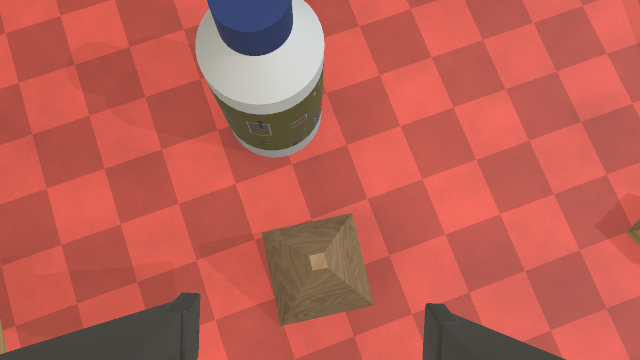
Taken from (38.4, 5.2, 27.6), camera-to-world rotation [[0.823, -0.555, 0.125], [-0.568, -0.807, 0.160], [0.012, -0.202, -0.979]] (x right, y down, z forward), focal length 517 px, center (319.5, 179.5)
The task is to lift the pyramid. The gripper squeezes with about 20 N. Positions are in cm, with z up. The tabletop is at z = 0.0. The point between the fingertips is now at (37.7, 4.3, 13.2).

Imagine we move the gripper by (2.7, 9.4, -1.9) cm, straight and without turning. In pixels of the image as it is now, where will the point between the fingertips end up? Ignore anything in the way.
(221, 41)

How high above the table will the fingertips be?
11.3 cm

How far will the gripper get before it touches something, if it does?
All the way

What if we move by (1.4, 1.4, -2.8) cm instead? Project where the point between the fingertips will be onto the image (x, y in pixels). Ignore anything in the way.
(324, 262)

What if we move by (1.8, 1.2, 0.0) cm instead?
(342, 255)

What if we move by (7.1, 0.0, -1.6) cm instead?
(498, 192)
